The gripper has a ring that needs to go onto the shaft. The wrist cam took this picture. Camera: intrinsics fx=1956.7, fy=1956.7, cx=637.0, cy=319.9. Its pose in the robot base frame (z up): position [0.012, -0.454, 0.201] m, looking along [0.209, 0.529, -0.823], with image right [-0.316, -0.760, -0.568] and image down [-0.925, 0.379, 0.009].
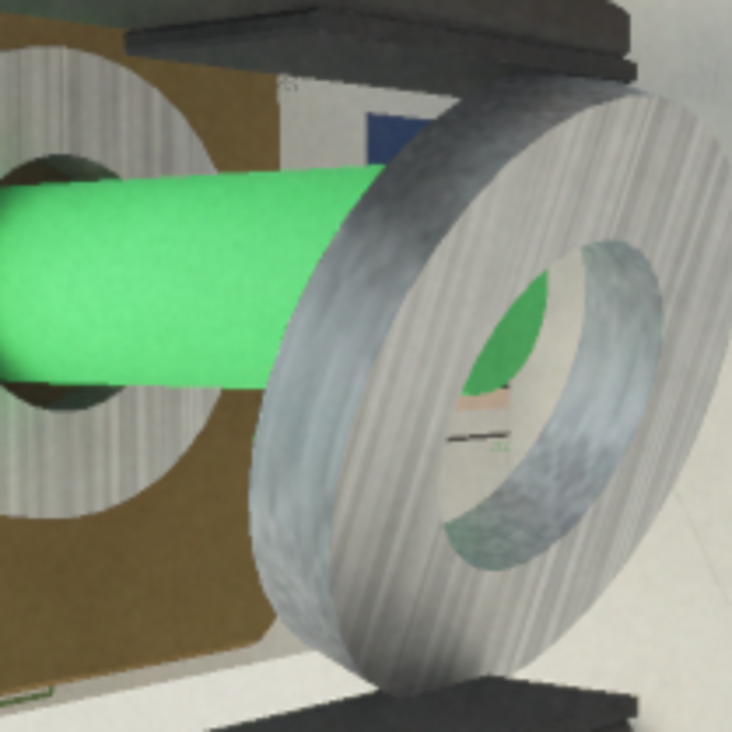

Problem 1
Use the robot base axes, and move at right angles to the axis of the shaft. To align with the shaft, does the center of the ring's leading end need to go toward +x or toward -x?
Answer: +x
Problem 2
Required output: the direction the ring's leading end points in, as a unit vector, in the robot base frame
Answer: [0.69, 0.72, 0.06]
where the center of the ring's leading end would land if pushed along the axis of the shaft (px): (344, 366)
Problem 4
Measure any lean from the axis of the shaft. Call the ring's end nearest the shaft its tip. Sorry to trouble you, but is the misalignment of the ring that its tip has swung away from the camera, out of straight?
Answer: No
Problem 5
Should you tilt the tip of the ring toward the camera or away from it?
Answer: away
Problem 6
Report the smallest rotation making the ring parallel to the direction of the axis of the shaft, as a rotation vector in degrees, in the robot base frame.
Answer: [-3, 1, 21]
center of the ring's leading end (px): (478, 368)
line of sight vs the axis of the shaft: 50.7°
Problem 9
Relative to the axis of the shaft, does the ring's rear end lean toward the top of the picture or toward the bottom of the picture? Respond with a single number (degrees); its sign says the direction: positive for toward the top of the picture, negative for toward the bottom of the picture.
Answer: -21.2
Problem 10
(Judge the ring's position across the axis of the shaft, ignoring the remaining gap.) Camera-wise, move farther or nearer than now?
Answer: Farther
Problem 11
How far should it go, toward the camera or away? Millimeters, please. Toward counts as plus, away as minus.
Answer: -15.2 mm
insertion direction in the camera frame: [-0.82, 0.00, 0.57]
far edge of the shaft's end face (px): (548, 279)
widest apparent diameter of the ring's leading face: 641 px
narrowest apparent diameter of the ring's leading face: 340 px
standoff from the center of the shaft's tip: 12.6 mm
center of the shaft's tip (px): (476, 277)
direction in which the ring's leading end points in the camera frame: [-0.80, -0.36, 0.47]
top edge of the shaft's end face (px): (476, 159)
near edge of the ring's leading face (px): (263, 385)
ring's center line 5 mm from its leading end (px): (534, 396)
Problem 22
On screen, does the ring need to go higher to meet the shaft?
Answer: Yes
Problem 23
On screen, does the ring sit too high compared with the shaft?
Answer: No
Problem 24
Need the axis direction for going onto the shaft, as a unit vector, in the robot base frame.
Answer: [0.38, 0.92, 0.00]
